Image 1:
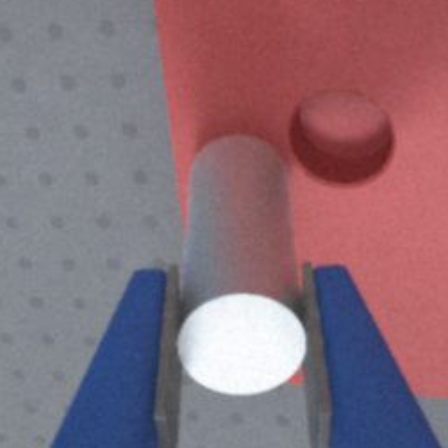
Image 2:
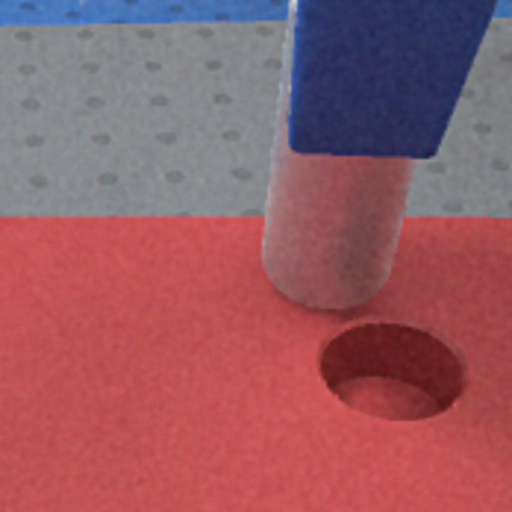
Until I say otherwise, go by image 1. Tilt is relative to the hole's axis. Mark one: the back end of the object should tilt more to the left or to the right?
left
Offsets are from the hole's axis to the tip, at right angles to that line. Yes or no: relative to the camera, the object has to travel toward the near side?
Yes
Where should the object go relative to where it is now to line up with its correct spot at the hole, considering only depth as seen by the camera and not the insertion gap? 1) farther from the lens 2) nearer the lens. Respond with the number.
2
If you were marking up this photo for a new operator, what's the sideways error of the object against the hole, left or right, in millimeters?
Left, 15.5 mm
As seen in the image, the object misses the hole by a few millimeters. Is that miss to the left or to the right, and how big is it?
To the left, 15.5 mm
